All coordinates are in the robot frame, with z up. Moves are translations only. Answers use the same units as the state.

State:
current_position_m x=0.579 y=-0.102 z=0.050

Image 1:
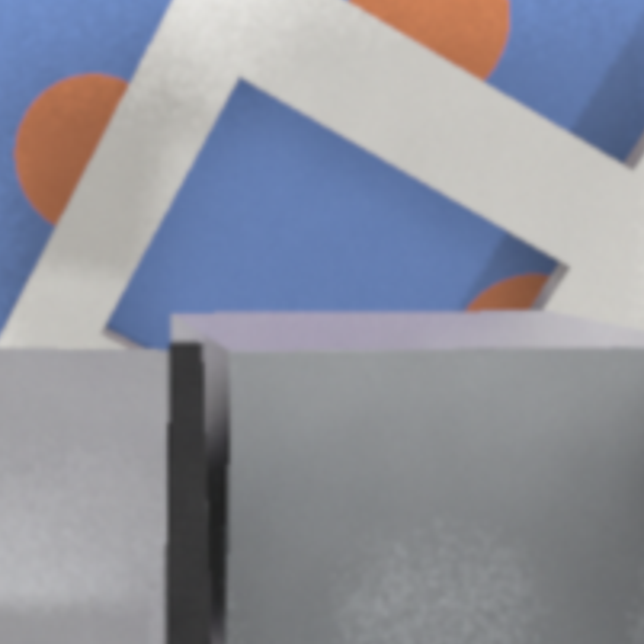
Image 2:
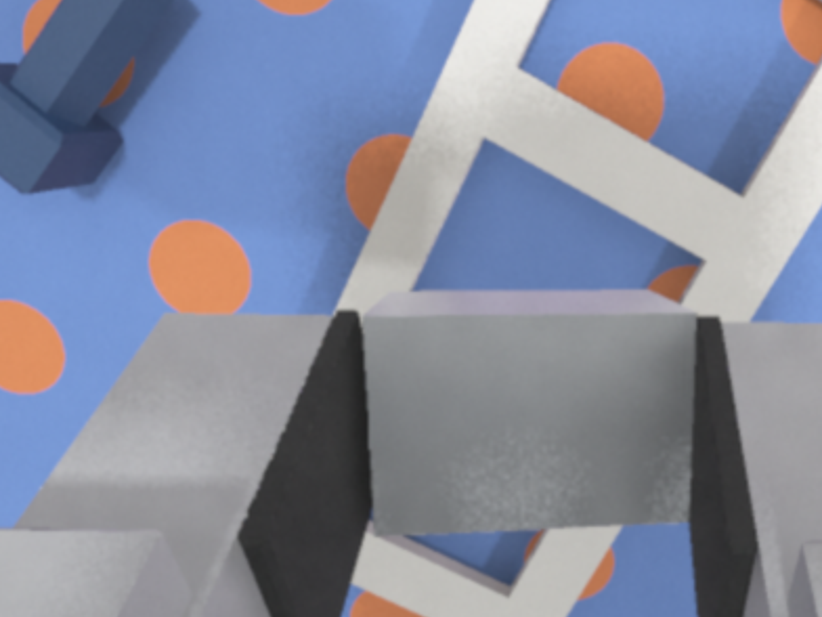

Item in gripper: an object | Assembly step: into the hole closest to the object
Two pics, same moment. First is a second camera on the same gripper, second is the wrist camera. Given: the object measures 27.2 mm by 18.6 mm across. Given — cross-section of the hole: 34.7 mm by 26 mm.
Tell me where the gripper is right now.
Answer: x=0.579 y=-0.102 z=0.050
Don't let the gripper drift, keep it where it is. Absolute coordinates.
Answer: x=0.579 y=-0.102 z=0.050
